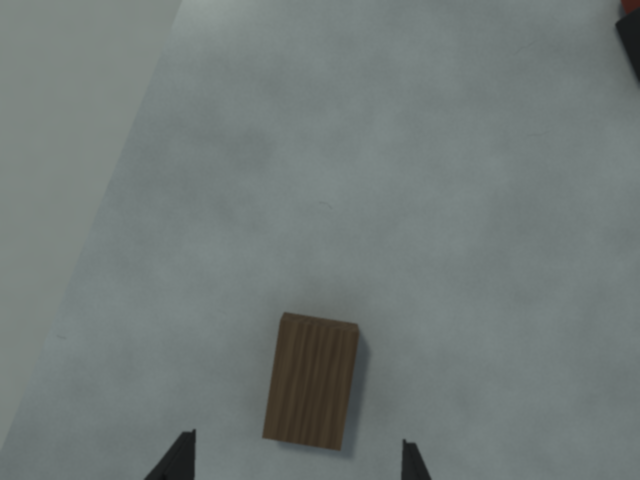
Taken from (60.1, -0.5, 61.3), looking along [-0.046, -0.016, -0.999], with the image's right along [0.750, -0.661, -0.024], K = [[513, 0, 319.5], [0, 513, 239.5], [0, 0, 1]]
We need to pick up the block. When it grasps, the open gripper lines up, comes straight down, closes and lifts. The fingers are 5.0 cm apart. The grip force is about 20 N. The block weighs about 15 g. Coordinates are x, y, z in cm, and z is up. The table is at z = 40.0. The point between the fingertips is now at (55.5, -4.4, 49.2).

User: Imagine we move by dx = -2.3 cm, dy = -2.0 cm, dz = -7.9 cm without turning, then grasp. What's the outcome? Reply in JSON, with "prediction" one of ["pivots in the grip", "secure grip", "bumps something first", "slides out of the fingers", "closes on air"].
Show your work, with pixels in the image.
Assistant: Open fingertips: (238, 442) and (363, 448)
Their height above the table: 1.2 cm
Way in: clear.
The fingers overlap it by 0.5 cm from their tips.
Width at the pads: 3.1 cm
Once gripped, the pads press on it head-on.
Weight: about 15 g
Center of mass: (311, 378), 2.2 cm horizontally from the middle of where it's gripped
The pads can hold that.
Answer: {"prediction": "secure grip"}
